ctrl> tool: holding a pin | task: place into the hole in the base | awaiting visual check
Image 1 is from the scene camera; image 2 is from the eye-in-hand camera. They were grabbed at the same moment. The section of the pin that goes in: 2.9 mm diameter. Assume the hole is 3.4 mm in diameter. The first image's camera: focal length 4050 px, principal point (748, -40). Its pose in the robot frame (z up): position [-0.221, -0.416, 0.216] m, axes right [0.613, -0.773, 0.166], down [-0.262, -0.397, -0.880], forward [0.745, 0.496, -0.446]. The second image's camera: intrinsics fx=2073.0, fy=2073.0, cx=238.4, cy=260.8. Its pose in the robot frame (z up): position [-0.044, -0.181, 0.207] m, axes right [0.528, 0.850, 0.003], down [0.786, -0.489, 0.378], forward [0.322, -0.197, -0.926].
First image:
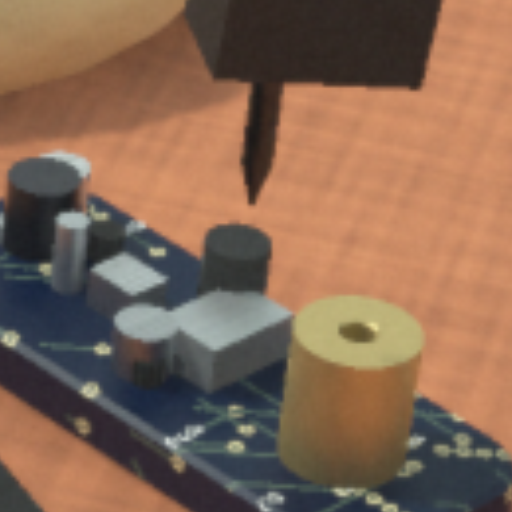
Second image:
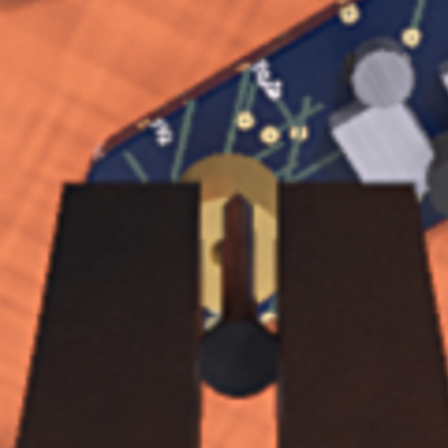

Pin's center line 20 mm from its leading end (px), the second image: (238, 280)
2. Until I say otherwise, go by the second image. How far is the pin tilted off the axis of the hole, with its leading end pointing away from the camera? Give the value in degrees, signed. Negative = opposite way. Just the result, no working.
0
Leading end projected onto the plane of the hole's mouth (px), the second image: (237, 146)
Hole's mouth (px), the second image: (228, 254)
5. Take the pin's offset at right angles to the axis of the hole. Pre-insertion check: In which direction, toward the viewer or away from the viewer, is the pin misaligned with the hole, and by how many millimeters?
Toward the viewer, 11.2 mm
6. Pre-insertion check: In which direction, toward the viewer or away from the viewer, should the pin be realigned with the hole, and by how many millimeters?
Away from the viewer, 11.2 mm
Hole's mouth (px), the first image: (358, 331)
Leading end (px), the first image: (251, 205)
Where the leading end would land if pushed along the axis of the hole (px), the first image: (235, 331)
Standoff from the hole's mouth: 13.2 mm
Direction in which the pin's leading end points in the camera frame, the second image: [0.00, -0.38, 0.93]
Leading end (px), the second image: (237, 194)
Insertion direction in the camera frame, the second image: [0.00, -0.38, 0.93]
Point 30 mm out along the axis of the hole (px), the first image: (401, 40)
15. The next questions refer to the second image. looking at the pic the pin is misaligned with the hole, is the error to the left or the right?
to the right
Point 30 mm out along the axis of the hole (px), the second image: (227, 388)
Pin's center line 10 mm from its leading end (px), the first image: (264, 106)
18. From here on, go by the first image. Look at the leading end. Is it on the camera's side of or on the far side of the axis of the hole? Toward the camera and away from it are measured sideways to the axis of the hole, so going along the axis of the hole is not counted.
Camera's side
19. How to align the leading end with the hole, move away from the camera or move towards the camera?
Away
